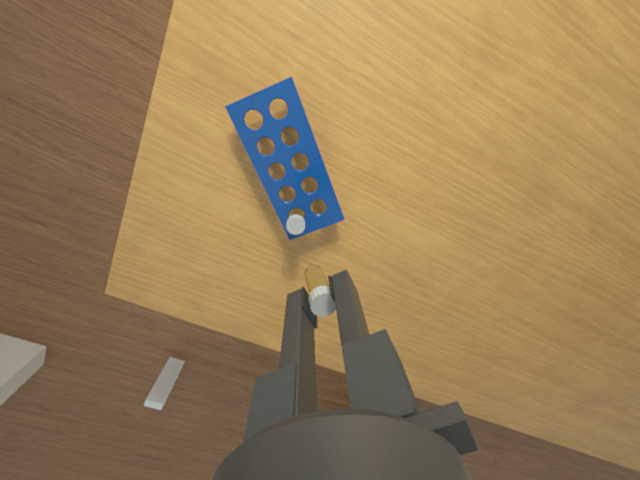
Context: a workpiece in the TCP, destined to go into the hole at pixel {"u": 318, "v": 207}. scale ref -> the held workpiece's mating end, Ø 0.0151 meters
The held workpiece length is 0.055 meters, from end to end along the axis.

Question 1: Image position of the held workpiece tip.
[311, 265]
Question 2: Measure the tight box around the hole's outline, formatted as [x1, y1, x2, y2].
[310, 199, 326, 214]
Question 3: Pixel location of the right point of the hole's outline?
[326, 206]
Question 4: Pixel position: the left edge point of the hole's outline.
[310, 207]
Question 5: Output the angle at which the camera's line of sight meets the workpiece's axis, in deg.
30
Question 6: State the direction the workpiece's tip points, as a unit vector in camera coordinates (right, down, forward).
[-0.19, -0.39, 0.90]
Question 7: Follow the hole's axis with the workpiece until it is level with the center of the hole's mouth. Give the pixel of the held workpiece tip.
[310, 226]
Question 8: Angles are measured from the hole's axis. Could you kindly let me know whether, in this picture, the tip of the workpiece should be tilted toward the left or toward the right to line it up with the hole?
The tip should be tilted toward the right.
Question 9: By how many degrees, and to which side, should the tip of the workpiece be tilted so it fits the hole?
9° to the right
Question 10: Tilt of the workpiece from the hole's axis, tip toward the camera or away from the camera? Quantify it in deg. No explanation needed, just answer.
1 degree away
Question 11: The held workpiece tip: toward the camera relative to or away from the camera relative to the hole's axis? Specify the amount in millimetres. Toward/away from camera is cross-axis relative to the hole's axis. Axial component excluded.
22.2 mm away
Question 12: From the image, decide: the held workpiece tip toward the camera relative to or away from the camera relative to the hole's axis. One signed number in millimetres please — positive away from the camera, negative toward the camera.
22.2
